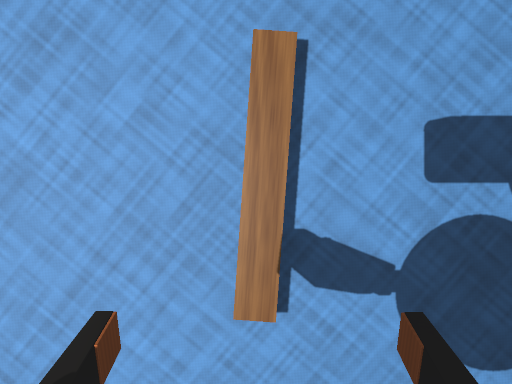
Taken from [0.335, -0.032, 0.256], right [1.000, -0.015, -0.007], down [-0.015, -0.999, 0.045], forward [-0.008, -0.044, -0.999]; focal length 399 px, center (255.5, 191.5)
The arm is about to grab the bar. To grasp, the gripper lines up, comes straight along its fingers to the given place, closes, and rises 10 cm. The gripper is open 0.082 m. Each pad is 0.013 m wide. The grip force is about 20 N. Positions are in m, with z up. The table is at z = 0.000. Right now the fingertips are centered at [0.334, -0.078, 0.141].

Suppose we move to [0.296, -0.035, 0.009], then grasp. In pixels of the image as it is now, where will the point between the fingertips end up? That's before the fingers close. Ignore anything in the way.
[196, 179]

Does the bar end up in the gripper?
No.
